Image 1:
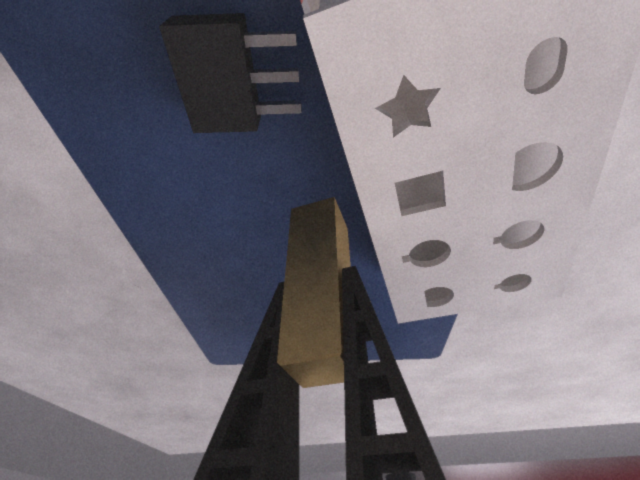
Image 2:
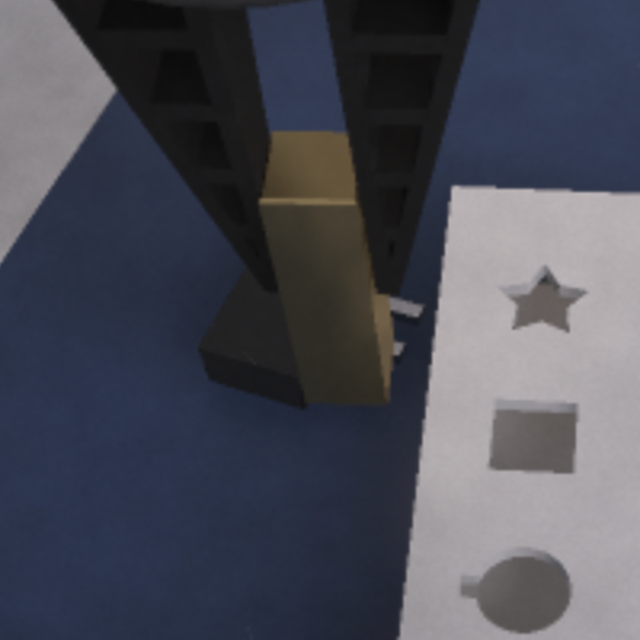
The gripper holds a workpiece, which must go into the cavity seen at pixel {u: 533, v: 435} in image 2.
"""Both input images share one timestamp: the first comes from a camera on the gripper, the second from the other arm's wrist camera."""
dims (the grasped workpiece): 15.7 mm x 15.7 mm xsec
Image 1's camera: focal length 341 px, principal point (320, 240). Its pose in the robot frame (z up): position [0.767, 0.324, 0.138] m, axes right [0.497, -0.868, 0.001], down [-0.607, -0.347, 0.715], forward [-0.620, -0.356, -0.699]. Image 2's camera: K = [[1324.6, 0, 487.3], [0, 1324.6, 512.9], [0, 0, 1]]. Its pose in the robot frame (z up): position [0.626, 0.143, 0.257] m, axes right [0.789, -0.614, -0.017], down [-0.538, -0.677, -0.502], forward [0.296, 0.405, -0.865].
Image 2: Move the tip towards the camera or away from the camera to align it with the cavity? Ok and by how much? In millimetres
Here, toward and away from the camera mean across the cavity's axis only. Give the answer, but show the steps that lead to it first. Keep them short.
Image 2: tip at (351, 373), cavity at (533, 435)
Image 1: tip at (320, 217), cavity at (421, 194)
Let g be the gap along the axis, d the offset away from image 2's camera, and s the offset to the right in image 2
s ≈ -34.7 mm
In image 2 it looks 11.5 mm out along the axis: 0.55 g + 0.83 d + 0.1 s = 11.5
In image 1 it looks -4.0 mm out along the axis: 0.66 g - 0.75 d - 0.02 s = -4.0
Solving: g = 7.6 mm, d = 13.0 mm
Final answer: towards, 13.0 mm
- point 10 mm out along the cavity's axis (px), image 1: (427, 212)
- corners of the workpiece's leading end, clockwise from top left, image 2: (318, 342), (391, 344), (384, 404), (310, 402)
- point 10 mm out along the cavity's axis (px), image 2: (534, 406)
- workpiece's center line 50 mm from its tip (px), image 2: (318, 192)
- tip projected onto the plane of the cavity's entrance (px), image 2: (355, 395)
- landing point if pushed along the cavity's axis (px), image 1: (320, 204)
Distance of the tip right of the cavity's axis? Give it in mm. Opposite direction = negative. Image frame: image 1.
-36.8
